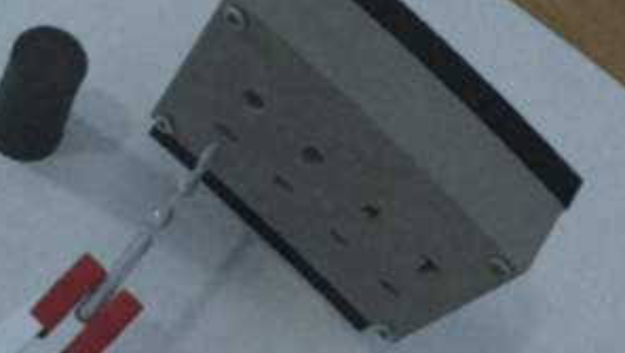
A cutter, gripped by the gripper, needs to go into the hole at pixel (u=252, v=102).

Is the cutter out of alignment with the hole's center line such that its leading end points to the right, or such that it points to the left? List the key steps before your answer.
Leading end at (217, 148)
50 mm back along its center line: (122, 268)
If it were straight, that would be at (114, 262)
The difference has a component of 9.1 px to the right
At about 3.66 px/mm, that's 9.1 / 3.66 = 2.5 mm
Its back end leans asin(2.5 / 50) = 3° that way, so its leading end points to the left
So: left
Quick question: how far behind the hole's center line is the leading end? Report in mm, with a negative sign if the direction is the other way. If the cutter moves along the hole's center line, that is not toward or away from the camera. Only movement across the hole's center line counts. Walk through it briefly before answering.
Leading end at (217, 148), hole at (252, 102)
Gap along the axis ≈ 2.0 mm
Pushed straight in, it lands at (221, 144)
Its miss has a component of 52.3 px away from the viewer
Scale that way ≈ 1.97 px/mm
Offset = 52.3 / 1.97 = 26.5 mm
So: 26.5
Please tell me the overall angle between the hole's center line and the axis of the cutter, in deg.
3
